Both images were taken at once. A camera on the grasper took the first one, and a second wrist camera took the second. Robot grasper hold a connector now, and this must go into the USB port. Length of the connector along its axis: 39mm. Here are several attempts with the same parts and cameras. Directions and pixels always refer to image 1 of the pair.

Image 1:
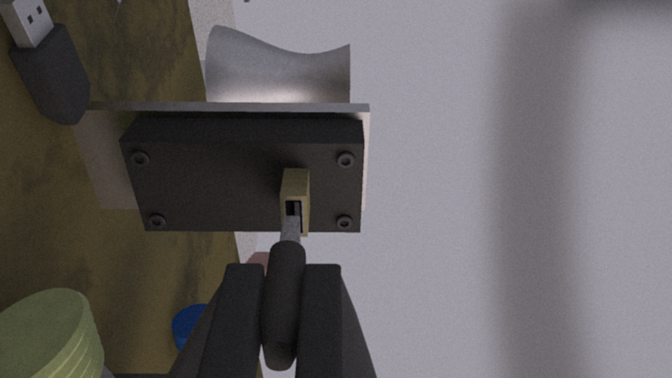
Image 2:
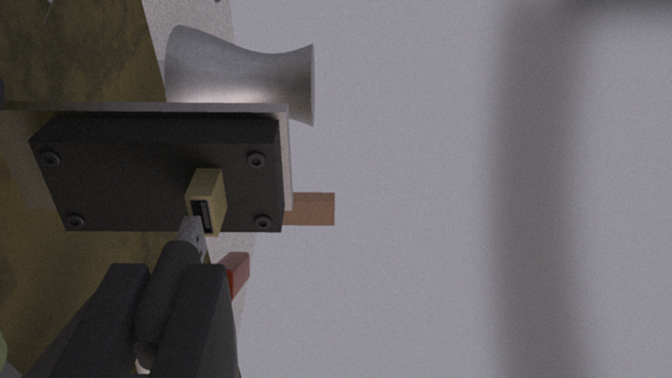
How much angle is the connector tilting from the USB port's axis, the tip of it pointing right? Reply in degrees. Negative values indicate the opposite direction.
0.0
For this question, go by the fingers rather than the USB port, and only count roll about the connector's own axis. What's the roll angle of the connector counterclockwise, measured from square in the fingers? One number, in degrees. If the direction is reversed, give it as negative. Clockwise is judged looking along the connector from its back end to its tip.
0.0
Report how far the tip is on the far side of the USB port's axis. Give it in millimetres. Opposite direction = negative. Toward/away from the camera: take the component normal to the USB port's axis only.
0.0
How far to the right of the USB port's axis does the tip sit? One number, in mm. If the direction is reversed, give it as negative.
0.0
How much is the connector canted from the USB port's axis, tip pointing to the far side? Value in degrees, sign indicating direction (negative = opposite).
0.0
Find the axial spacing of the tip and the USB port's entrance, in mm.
6.7 mm

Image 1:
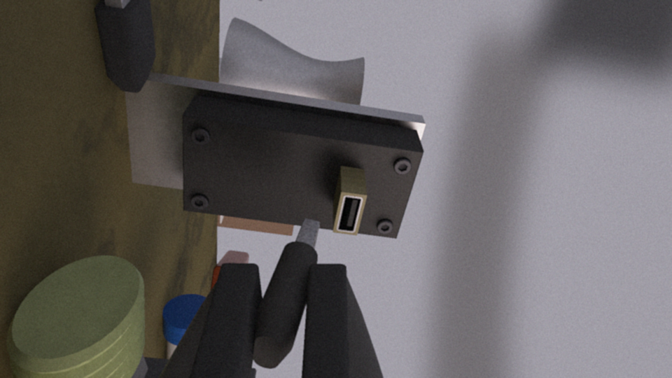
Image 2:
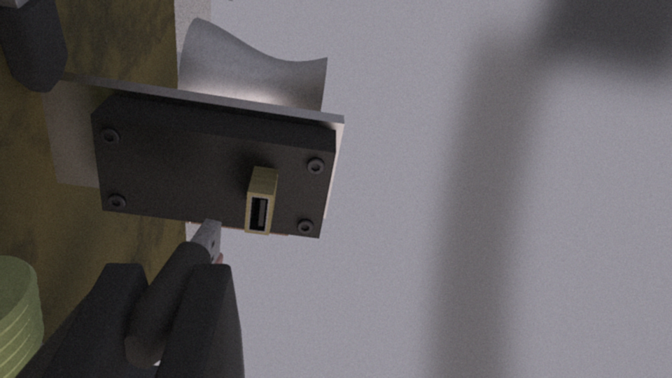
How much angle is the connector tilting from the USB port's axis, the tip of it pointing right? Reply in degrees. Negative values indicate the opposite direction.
+10.3
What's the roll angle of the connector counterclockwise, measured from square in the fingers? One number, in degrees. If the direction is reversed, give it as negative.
-9.8
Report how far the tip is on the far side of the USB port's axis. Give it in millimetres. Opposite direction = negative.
+0.7
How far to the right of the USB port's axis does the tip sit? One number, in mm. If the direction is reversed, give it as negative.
-11.4
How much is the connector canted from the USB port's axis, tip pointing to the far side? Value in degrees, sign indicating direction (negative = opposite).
+1.1
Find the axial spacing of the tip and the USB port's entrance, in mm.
9.3 mm

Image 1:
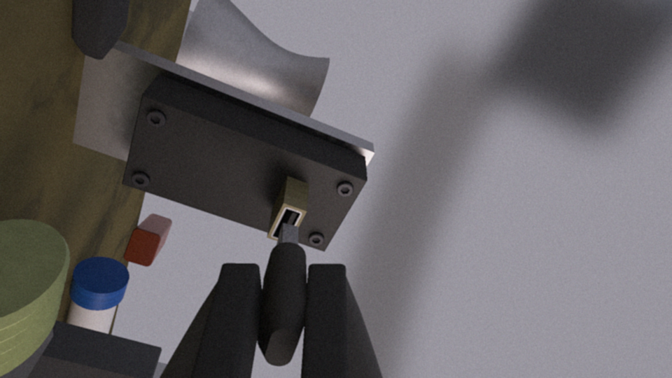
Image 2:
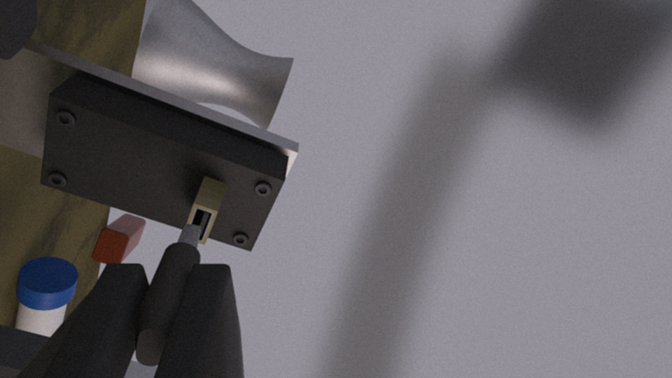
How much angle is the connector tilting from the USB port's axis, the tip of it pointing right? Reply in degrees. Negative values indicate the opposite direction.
-3.1
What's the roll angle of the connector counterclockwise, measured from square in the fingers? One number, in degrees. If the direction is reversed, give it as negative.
-16.0
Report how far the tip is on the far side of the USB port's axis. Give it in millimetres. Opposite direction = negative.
-4.4
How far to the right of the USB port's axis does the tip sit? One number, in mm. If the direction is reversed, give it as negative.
+0.4
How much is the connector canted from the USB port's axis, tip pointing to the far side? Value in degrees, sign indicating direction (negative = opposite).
+9.7
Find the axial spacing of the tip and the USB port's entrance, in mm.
12.6 mm

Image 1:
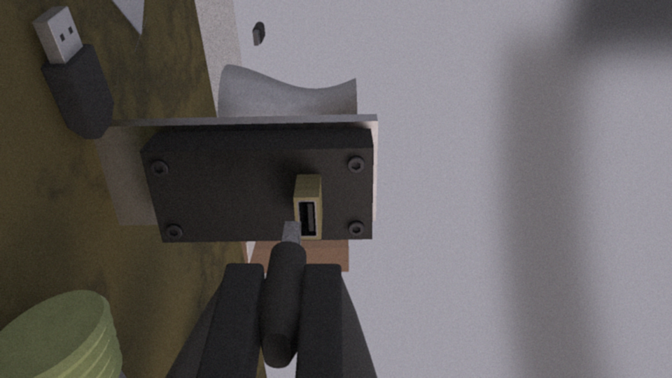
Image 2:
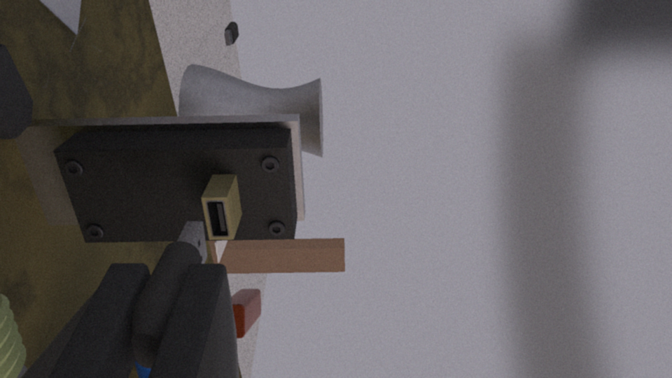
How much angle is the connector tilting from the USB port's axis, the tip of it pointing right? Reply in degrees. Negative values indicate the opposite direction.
0.0
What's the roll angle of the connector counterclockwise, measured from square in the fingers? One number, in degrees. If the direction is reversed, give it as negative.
-1.4
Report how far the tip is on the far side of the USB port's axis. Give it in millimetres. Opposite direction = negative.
+0.6
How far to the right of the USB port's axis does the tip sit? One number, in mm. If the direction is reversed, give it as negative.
-3.5
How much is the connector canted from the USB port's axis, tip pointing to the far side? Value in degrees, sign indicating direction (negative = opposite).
0.0
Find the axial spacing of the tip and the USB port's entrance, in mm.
9.8 mm

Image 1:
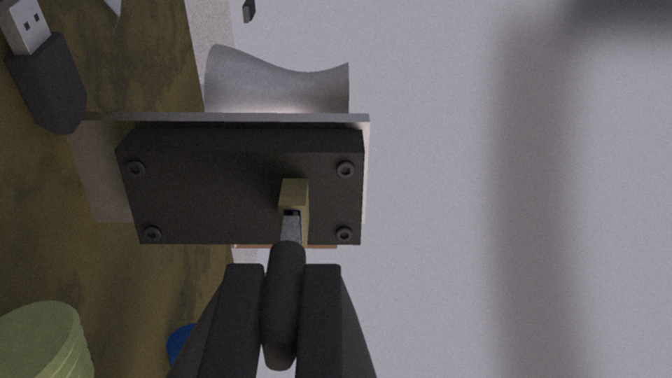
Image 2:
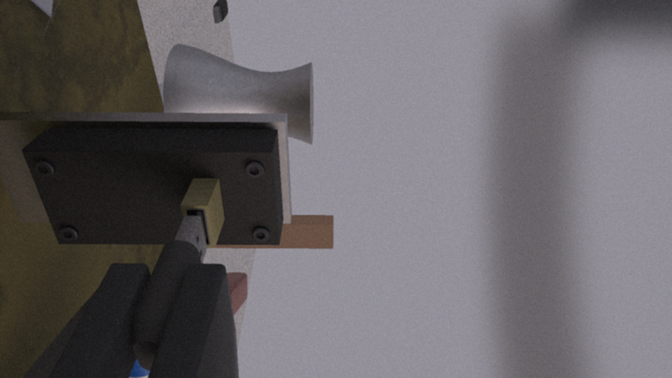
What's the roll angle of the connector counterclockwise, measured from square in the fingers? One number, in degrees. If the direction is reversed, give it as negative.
0.0
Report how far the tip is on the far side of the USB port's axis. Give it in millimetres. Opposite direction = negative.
-0.1
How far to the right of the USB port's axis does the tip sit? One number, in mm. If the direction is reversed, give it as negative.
0.0
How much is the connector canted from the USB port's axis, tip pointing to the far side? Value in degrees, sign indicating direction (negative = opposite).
-2.8
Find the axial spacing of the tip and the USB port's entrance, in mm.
2.3 mm

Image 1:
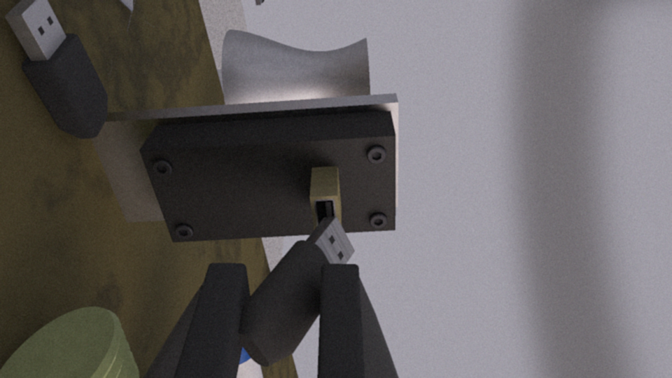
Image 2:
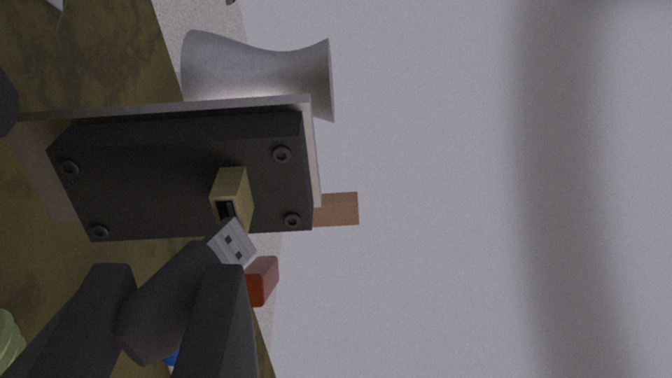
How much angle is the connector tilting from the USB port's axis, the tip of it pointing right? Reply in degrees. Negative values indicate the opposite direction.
+28.5
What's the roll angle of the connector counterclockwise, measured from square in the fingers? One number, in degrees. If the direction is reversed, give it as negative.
+29.4
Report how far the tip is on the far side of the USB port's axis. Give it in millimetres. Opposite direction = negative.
+2.9
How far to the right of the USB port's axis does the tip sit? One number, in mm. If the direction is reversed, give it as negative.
+3.8
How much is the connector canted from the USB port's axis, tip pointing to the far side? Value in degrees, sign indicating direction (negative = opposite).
-5.2
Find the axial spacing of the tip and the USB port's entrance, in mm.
3.1 mm
